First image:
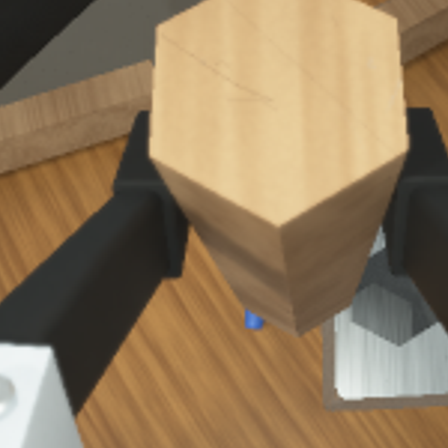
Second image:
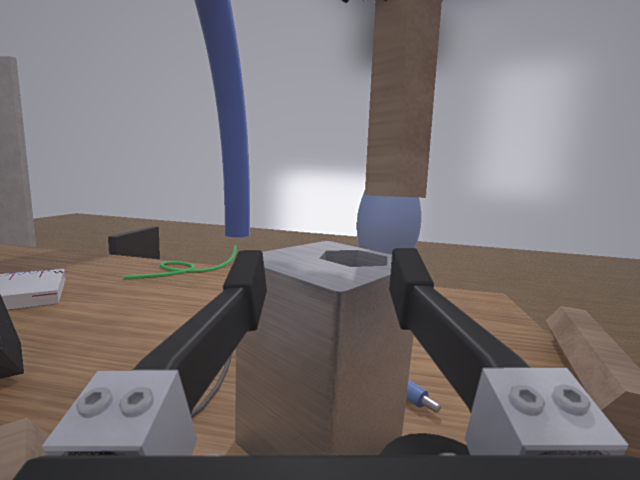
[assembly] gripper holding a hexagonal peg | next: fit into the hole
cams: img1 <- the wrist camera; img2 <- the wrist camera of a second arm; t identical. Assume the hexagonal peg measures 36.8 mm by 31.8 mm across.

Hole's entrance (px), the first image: (396, 293)
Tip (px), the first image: (296, 278)
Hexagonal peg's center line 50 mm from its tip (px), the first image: (292, 240)
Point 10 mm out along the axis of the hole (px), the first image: (401, 287)
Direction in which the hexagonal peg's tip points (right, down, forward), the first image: [0.05, 0.42, 0.91]
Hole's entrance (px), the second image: (354, 257)
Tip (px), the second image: (394, 196)
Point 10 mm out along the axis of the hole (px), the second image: (356, 237)
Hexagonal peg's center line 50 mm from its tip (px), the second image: (400, 102)
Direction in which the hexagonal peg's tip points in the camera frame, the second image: [-0.04, 0.99, 0.14]
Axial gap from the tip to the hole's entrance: 30 mm
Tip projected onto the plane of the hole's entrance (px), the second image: (389, 248)
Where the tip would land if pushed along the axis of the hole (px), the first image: (295, 297)
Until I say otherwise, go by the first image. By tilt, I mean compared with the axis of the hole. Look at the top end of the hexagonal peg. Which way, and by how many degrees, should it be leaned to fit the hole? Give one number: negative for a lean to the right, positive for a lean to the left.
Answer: -2°
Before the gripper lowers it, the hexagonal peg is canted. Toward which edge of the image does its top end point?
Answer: Left
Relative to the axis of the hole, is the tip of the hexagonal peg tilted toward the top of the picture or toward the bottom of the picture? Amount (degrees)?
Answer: Up, 3°
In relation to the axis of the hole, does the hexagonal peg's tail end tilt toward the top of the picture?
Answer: No
